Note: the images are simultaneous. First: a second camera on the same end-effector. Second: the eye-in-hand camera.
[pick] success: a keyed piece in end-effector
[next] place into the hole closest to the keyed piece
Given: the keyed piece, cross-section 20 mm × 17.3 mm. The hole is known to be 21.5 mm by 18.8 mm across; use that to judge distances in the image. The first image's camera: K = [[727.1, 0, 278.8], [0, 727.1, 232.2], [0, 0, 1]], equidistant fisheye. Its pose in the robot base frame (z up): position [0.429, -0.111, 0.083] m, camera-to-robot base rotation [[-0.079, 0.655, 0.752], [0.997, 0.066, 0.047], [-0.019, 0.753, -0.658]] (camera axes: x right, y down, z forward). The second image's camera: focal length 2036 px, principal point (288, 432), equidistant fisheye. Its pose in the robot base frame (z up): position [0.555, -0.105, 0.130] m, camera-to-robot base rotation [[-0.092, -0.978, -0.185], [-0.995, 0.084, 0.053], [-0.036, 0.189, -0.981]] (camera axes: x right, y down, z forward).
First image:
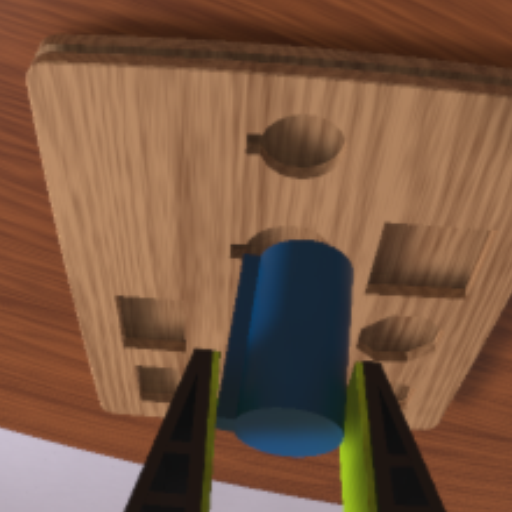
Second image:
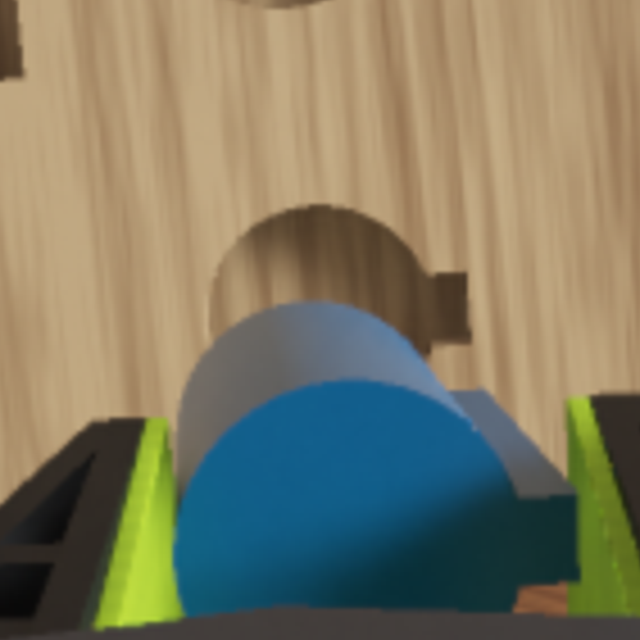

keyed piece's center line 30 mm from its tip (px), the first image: (289, 420)
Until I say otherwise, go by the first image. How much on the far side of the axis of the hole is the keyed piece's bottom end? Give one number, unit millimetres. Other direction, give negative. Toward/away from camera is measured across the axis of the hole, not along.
-2.5
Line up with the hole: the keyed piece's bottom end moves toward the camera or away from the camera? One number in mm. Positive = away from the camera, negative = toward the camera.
+2.5
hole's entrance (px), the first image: (302, 147)
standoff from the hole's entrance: 35.5 mm
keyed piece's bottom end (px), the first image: (305, 270)
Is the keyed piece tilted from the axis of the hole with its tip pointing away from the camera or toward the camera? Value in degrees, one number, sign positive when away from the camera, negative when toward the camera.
0
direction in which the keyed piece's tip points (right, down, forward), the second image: [-0.05, -0.18, 0.98]
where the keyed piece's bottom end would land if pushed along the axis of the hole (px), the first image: (304, 139)
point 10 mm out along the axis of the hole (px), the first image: (303, 180)
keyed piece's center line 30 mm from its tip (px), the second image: (347, 543)
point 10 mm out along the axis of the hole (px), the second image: (317, 337)
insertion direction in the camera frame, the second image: [0.04, -0.19, 0.98]
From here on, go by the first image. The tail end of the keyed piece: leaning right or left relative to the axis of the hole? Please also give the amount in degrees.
left, 5°
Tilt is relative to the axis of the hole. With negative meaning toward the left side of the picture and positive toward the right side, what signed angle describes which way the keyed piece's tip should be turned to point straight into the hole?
-5°
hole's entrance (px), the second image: (319, 320)
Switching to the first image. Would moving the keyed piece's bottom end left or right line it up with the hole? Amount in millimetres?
left, 0.4 mm
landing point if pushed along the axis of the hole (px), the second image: (321, 351)
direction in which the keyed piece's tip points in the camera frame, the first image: [0.11, -0.74, 0.66]
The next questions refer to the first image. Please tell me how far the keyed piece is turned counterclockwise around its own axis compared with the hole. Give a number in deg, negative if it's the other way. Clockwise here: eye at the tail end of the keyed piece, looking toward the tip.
-2
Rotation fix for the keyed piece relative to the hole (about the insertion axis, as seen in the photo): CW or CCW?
CCW
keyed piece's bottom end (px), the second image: (310, 434)
